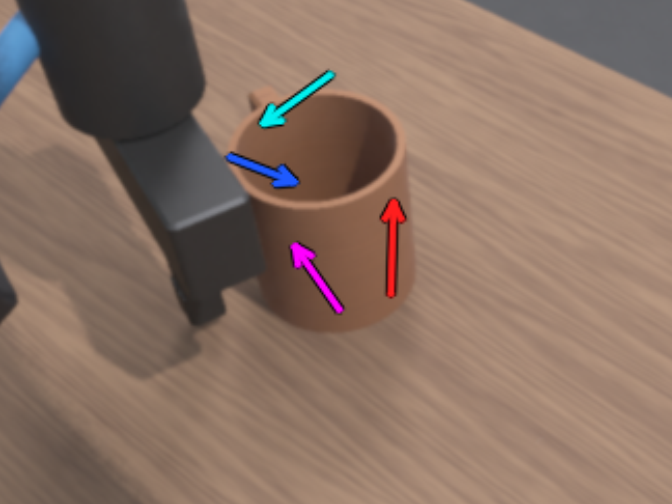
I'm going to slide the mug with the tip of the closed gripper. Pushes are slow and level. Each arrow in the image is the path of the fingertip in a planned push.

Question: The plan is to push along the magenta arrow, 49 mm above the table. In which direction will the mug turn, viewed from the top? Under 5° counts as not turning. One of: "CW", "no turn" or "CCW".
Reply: CW
